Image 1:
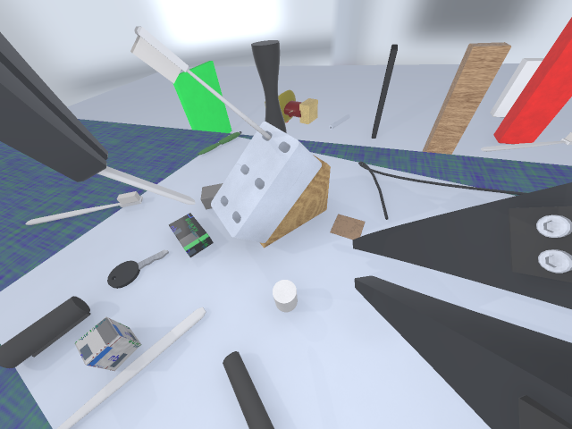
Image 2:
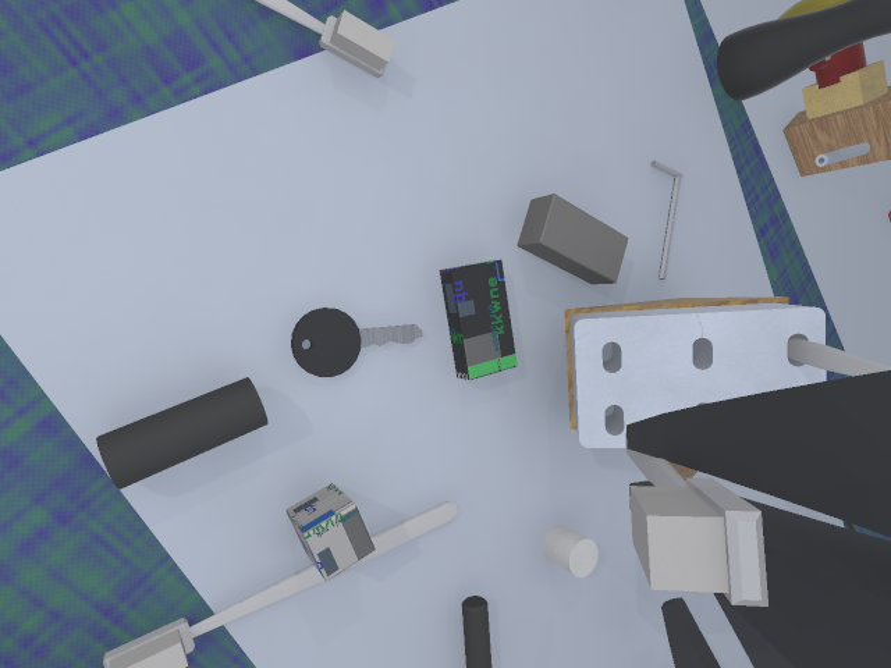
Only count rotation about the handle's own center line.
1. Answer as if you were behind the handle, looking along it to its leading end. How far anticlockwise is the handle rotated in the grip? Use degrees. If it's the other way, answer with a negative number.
0
